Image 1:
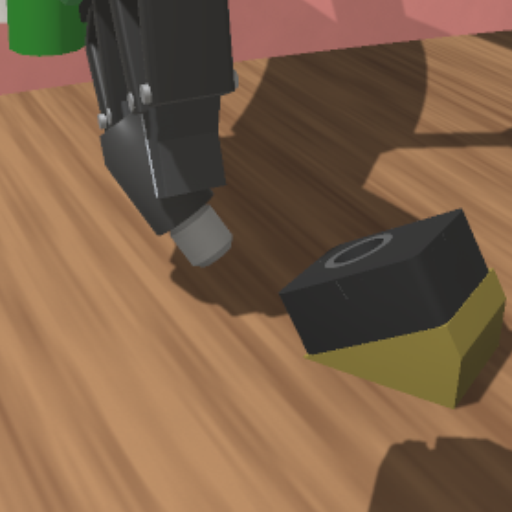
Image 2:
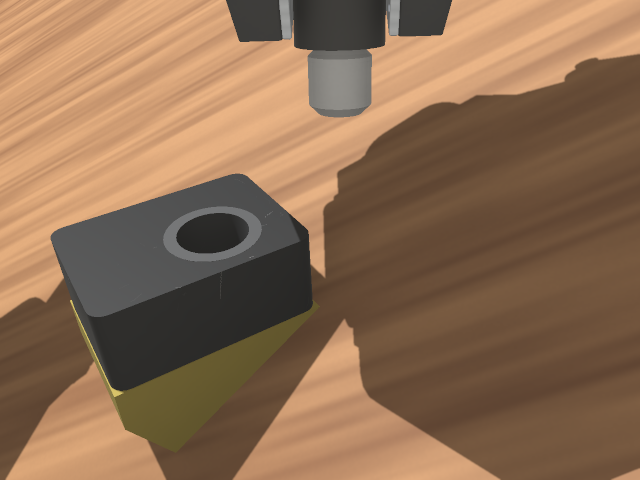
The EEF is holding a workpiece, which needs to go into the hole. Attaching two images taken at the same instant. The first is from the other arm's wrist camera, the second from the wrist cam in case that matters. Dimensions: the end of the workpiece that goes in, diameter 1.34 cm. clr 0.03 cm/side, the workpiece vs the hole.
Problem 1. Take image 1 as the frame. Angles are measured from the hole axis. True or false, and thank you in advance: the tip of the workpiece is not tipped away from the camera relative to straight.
False
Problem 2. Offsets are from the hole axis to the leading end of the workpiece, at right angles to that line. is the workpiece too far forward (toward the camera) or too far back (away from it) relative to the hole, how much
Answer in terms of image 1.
too far back, 15.4 mm
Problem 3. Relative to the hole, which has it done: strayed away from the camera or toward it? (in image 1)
away
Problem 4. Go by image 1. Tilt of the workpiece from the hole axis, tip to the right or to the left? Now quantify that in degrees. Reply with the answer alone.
11° right
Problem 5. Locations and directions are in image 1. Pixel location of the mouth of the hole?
(358, 250)
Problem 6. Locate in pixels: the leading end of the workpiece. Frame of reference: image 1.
(216, 256)
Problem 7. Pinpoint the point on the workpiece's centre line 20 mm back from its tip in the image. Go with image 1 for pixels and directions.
(171, 196)
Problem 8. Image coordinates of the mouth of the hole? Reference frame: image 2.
(212, 232)
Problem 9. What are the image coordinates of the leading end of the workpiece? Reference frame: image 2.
(340, 112)
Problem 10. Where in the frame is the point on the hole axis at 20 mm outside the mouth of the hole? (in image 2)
(197, 137)
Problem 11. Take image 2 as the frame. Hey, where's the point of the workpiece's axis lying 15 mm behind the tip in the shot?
(339, 40)
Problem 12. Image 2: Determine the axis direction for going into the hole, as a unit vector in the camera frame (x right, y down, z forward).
[0.04, 0.82, 0.57]
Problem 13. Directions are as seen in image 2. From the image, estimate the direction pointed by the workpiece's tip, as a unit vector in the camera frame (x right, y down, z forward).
[0.02, 0.92, 0.40]
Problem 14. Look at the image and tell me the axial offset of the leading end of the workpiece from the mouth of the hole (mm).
11.9
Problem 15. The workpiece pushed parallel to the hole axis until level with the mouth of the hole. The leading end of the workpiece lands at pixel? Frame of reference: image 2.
(341, 161)
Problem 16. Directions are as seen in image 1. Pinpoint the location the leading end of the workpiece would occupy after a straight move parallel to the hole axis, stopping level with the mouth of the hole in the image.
(235, 295)
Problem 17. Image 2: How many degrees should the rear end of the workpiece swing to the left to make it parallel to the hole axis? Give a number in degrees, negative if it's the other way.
2
